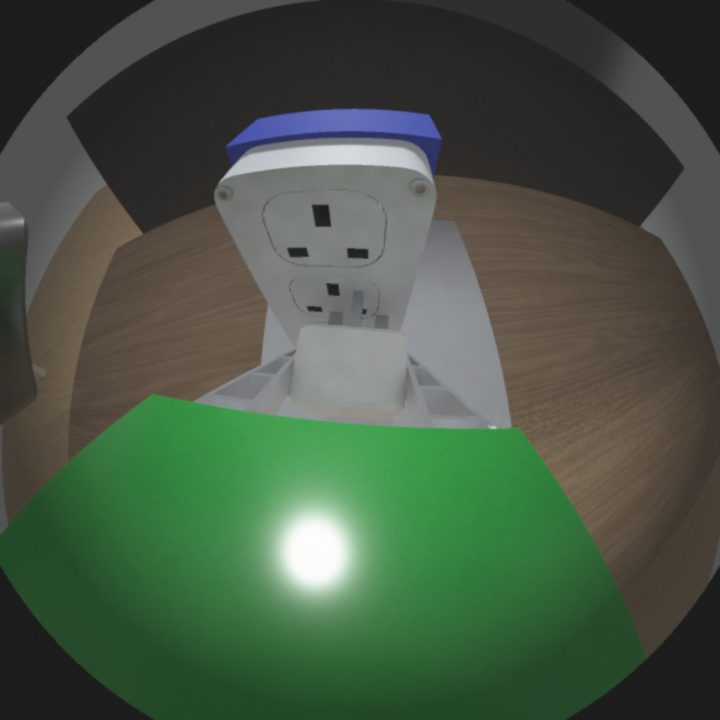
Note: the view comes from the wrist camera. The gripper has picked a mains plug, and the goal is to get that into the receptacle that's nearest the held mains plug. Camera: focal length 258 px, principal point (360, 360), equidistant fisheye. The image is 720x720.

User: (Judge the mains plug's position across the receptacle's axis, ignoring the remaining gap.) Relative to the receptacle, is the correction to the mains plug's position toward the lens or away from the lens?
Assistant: Away from the lens
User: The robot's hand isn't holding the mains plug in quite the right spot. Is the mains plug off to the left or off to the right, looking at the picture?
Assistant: It's off to the right.
